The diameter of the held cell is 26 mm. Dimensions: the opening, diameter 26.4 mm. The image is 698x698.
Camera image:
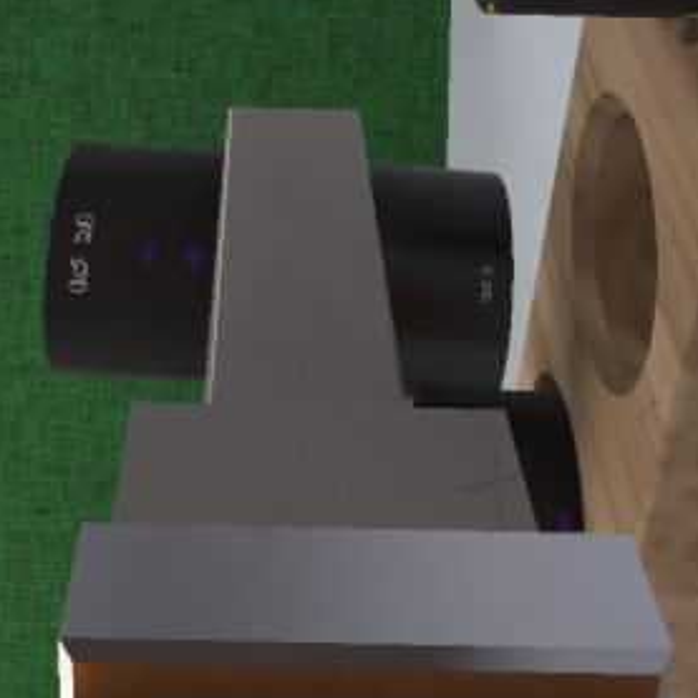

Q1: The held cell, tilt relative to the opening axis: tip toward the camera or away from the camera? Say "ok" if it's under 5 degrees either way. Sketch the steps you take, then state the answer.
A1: Tip at (494, 286)
50 mm back along its center line: (64, 253)
If it were straight, that would be at (61, 276)
The difference has a component of 1.0 px away from the camera
At about 1.32 px/mm, that's 1.0 / 1.32 = 0.8 mm
Its back end leans asin(0.8 / 50) = 1° that way, so its tip points toward the camera
Final answer: ok

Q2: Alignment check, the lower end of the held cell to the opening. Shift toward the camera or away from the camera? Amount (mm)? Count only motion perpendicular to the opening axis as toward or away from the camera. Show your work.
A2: Tip at (494, 286), opening at (609, 240)
Gap along the axis ≈ 8.5 mm
Pushed straight in, it lands at (567, 287)
Its miss has a component of 43.7 px away from the camera
Scale that way ≈ 2.42 px/mm
Offset = 43.7 / 2.42 = 18.1 mm
Final answer: toward, 18.1 mm

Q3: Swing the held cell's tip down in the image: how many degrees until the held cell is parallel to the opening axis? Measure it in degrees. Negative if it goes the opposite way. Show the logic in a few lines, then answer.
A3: Tip at (494, 286)
50 mm back along its center line: (64, 253)
If it were straight, that would be at (61, 276)
The difference has a component of 22.9 px up in the image
At about 8.88 px/mm, that's 22.9 / 8.88 = 2.6 mm
Its back end leans asin(2.6 / 50) = 3° that way, so its tip points down in the image
Final answer: -3
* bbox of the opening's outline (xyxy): [576, 110, 650, 375]
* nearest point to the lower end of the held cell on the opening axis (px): (526, 238)
